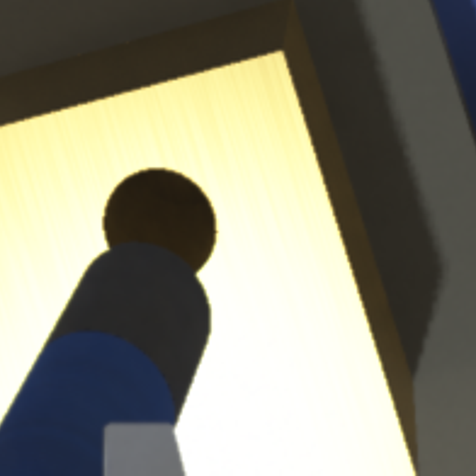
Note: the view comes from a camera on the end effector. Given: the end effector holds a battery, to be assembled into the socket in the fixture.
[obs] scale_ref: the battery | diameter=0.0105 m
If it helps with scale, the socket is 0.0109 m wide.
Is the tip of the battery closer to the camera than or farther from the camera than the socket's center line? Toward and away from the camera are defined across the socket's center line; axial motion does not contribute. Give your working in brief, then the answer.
Tip at [144, 308], socket at [159, 226]
Gap along the axis ≈ 32.8 mm
Pushed straight in, it lands at [188, 168]
Its miss has a component of 64.9 px closer to the camera
Scale that way ≈ 10.61 px/mm
Offset = 64.9 / 10.61 = 6.1 mm
=> Closer
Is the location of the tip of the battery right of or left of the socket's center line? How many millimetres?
Right, 0.9 mm
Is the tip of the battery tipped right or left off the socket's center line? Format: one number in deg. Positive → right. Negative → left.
4
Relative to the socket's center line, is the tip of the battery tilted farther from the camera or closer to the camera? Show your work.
If it were straight, the battery would be seen about 23° from end-on
It's seen about 30° from end-on
Its rear end leans 30 - 23 = 7° farther from the camera, so its tip points closer to the camera
=> Closer
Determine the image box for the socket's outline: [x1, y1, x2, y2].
[102, 167, 217, 285]
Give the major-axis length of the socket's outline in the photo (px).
121 px
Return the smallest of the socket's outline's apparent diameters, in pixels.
112 px
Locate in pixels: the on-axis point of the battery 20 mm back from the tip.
[74, 460]
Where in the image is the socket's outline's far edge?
[142, 281]
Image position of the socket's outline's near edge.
[177, 171]
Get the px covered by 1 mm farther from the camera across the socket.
10.6
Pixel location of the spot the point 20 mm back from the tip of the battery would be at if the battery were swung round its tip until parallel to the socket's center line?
[105, 434]
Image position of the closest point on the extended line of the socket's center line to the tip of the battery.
[108, 380]
